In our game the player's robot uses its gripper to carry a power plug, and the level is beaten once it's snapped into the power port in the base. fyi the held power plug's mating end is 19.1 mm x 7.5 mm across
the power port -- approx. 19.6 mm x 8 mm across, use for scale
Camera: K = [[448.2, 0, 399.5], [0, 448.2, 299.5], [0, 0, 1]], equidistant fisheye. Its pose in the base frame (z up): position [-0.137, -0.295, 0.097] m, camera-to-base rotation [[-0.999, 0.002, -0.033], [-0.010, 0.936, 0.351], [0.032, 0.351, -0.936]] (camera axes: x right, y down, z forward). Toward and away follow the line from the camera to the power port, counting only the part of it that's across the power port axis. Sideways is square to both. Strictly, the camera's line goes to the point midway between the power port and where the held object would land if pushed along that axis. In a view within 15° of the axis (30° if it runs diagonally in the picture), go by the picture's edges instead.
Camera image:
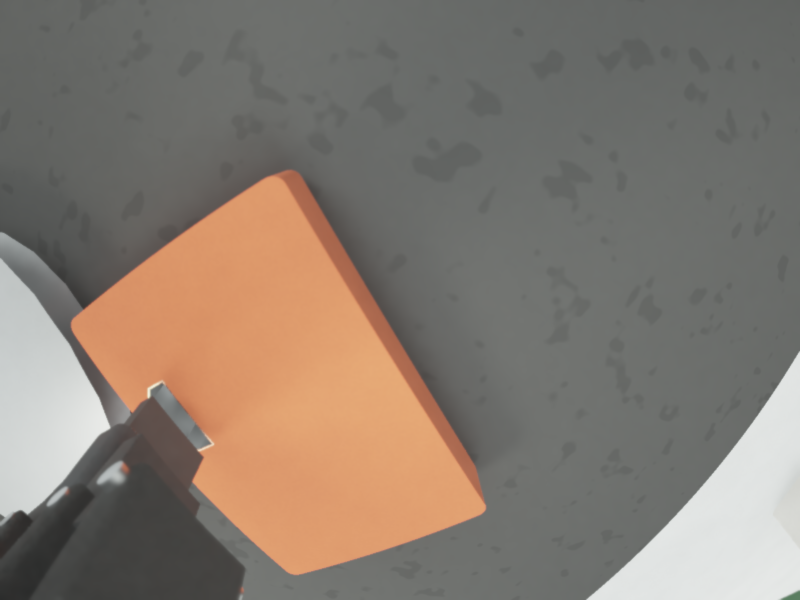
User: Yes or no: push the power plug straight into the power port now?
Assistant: Yes. It's lined up and straight, so push it straight in.
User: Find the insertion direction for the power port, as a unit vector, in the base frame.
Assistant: [0.00, 0.00, -1.00]
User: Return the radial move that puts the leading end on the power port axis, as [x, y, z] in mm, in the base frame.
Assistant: [0.0, 0.0, 0.0]
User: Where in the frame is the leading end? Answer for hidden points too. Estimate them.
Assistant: [168, 431]
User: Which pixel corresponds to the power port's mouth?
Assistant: [176, 419]
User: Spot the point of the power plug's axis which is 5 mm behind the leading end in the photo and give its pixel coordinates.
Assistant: [160, 444]
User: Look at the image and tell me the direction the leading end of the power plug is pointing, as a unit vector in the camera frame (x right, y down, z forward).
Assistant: [-0.03, -0.35, 0.94]
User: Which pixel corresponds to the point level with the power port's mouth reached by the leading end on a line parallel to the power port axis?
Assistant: [176, 419]
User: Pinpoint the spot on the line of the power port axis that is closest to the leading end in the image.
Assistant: [168, 432]
